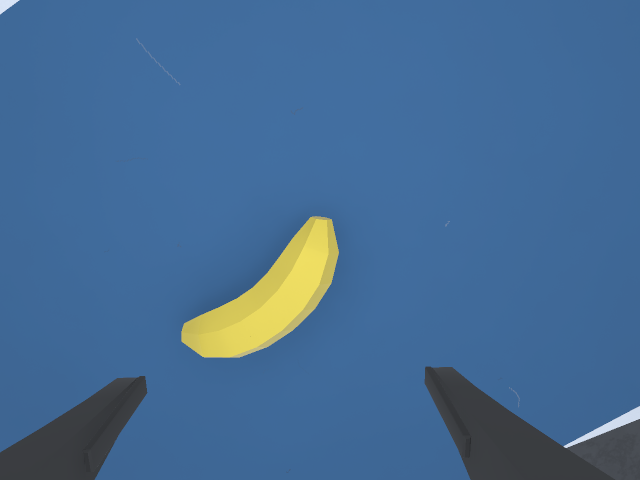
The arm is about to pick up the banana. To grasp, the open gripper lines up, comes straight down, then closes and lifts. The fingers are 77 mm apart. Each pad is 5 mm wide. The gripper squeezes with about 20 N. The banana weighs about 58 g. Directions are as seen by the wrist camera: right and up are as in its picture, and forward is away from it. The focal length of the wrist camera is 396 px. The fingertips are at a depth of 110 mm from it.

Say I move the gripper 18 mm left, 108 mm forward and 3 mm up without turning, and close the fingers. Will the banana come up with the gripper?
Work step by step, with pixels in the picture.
Open fingertips: (200, 307) and (339, 302)
Their height above the table: 16 mm
Way in: clear.
The fingers overlap it by 13 mm from their tips.
They meet a corner or a slope.
That's too steep for friction to hold.
Answer: No.

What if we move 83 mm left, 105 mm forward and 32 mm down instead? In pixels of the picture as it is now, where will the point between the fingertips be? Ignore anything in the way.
(150, 370)

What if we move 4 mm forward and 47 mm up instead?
(288, 210)

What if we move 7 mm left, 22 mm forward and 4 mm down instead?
(272, 368)
